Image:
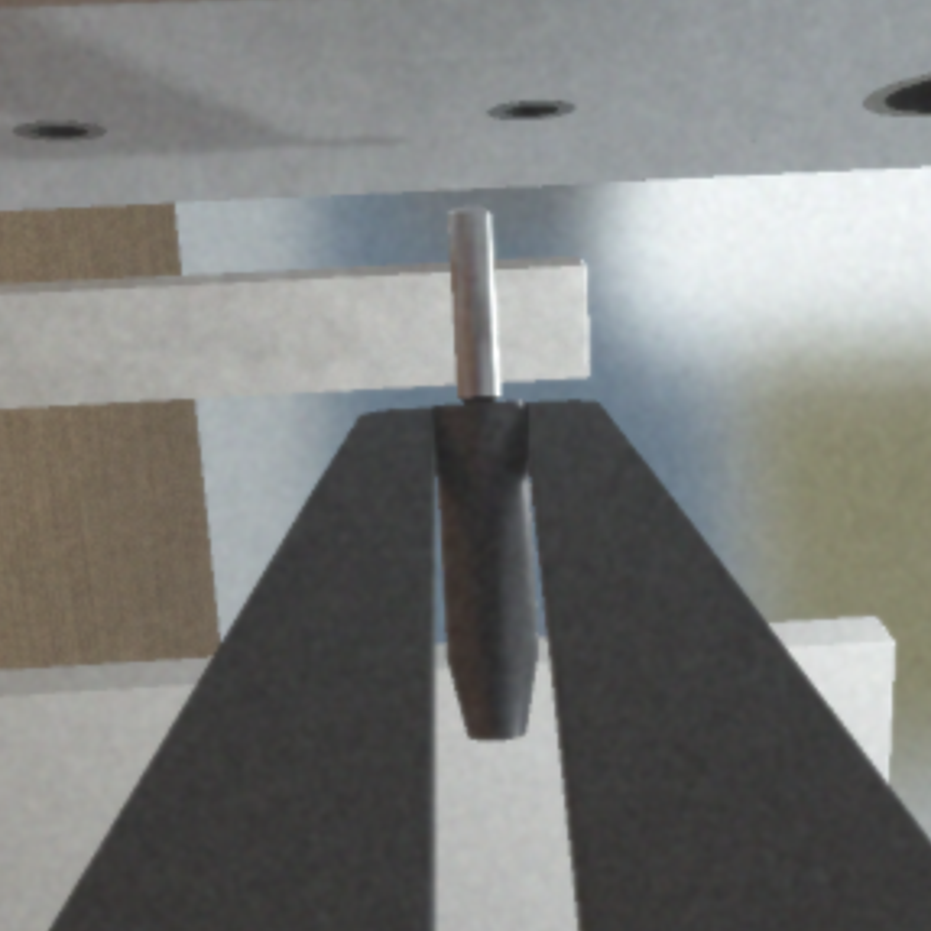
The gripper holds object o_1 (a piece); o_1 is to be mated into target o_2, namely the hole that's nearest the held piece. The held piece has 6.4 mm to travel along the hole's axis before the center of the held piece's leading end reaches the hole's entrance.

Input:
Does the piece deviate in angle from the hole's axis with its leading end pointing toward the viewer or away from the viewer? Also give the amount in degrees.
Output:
0°
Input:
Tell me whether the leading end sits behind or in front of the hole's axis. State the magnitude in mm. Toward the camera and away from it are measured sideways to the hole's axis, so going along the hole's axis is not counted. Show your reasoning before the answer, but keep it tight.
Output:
Leading end at [468, 208], hole at [531, 110]
Gap along the axis ≈ 6.4 mm
Pushed straight in, it lands at [465, 140]
Its miss has a component of 26.0 px away from the viewer
Scale that way ≈ 2.34 px/mm
Offset = 26.0 / 2.34 = 11.1 mm
Final answer: behind, 11.1 mm
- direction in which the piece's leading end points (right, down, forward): [-0.05, -1.00, 0.03]
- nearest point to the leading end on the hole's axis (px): [535, 185]
